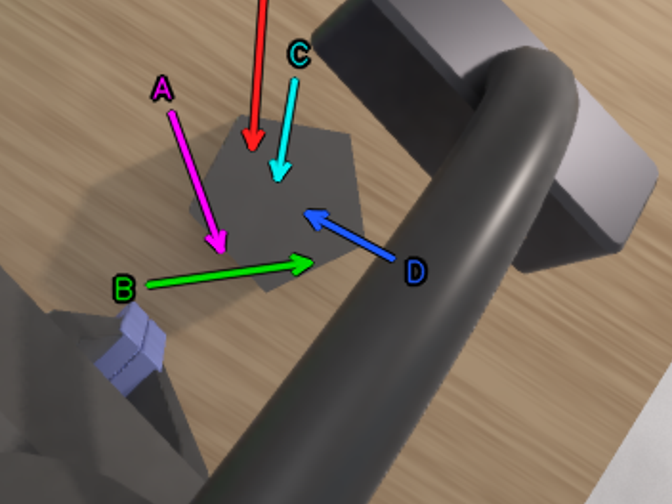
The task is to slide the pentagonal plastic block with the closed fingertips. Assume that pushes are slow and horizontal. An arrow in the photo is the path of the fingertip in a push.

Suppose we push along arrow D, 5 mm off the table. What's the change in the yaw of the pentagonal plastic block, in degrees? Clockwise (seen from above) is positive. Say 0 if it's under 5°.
0
